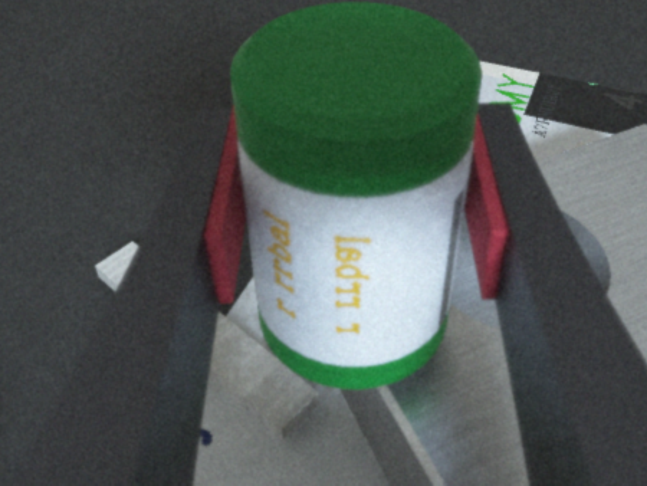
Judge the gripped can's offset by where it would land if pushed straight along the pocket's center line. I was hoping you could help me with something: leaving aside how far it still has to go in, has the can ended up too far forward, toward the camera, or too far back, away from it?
forward
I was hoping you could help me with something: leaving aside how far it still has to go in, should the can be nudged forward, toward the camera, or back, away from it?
back
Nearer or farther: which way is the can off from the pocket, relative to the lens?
Nearer
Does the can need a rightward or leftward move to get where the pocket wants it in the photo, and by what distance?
Rightward, 33 mm
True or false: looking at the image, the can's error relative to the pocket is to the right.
False
